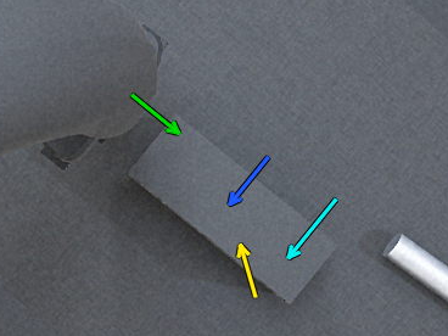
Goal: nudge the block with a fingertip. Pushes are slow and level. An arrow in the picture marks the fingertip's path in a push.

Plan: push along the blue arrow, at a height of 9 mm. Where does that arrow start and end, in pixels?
From (267, 157) to (230, 203)

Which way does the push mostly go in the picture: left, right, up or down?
down

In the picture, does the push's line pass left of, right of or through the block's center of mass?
Through it

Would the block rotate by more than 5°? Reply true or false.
false
